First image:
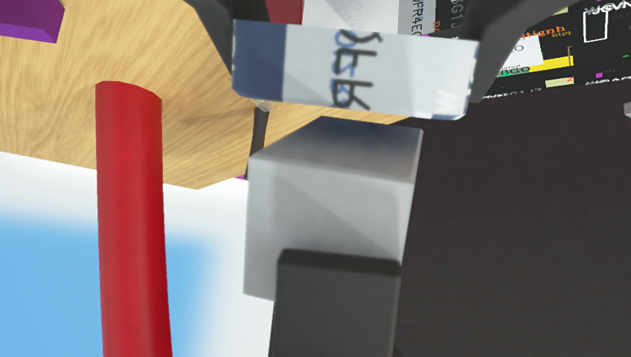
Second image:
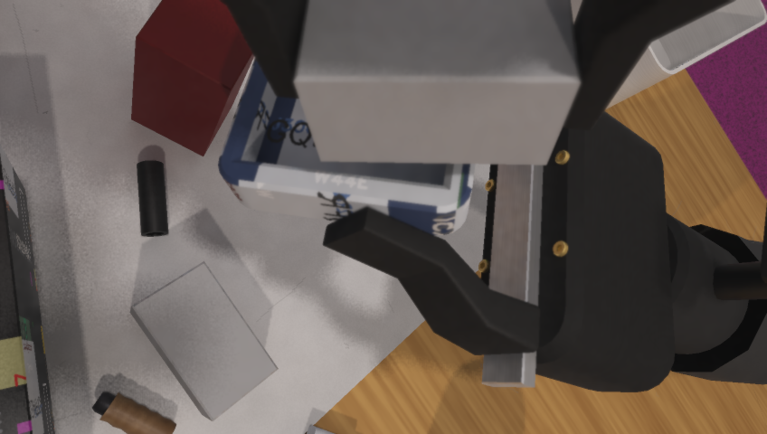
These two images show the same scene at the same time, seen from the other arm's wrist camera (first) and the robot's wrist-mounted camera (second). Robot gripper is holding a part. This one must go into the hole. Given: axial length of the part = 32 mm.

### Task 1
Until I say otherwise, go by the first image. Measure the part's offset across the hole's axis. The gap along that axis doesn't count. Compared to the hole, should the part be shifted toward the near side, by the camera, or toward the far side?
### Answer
Toward the far side, 23.0 mm.
